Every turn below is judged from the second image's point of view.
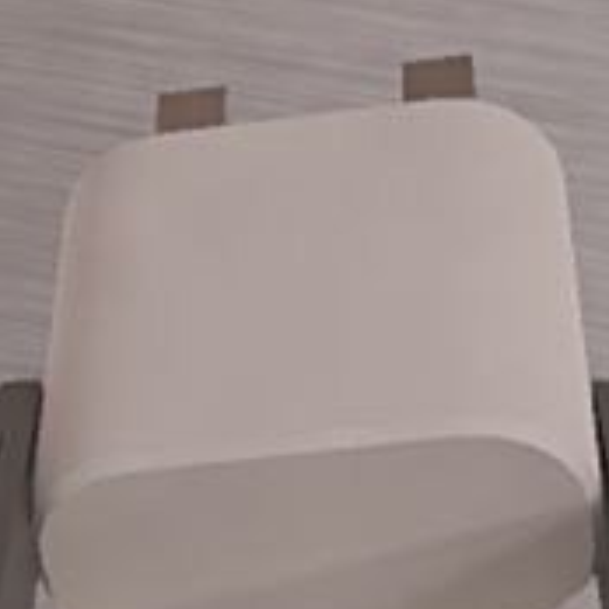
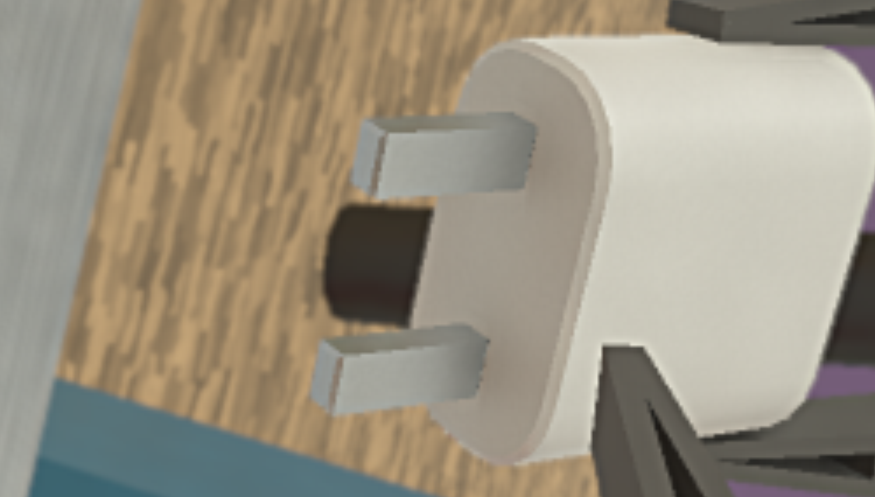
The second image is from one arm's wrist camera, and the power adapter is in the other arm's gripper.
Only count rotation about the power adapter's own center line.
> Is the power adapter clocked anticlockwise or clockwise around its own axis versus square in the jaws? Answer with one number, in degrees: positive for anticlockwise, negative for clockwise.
-9
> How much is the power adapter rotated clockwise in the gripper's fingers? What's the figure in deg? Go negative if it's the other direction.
9
